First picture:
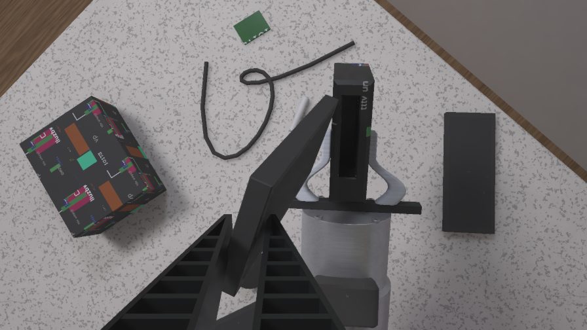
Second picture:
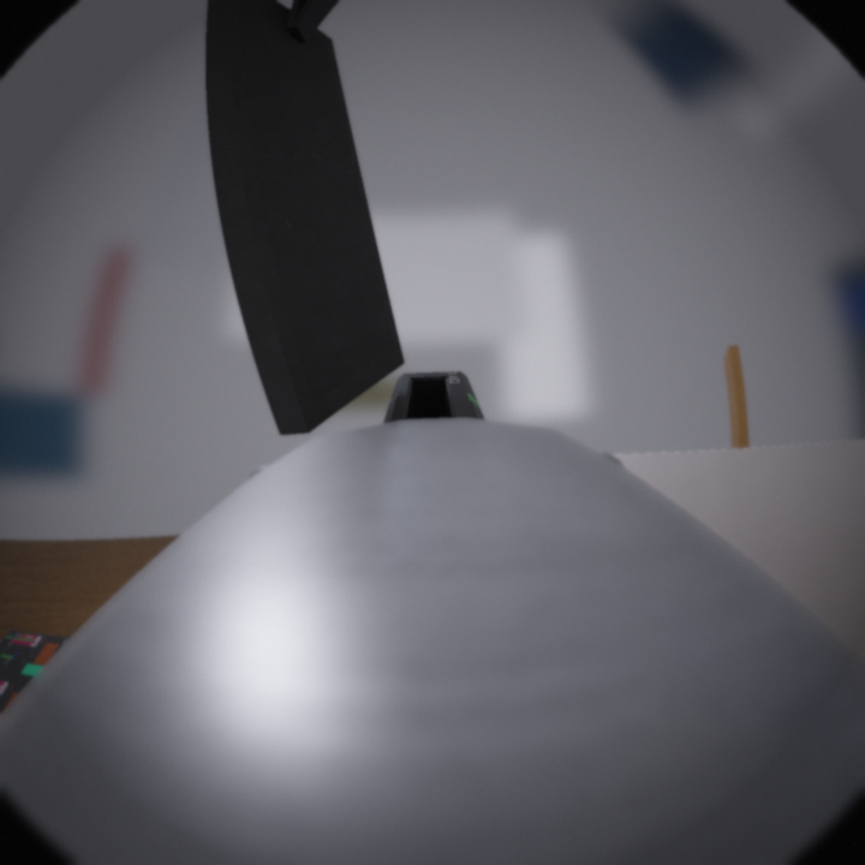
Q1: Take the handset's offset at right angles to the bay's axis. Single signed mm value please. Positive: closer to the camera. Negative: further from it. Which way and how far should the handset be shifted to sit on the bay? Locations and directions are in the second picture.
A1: 5

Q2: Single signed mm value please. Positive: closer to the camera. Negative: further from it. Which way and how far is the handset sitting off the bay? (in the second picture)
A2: -5

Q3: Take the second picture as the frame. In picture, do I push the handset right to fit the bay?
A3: Yes

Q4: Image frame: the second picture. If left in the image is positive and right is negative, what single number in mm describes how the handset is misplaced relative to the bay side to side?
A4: +17 mm

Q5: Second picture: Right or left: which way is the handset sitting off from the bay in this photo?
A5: left

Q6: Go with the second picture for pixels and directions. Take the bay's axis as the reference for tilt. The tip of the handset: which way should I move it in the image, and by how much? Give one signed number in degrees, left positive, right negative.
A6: 9.6°

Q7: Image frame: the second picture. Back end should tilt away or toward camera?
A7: toward

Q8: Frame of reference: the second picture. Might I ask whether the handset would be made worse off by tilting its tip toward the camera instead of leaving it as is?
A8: Yes

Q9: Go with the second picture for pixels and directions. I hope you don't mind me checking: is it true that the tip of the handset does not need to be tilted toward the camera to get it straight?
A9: Yes
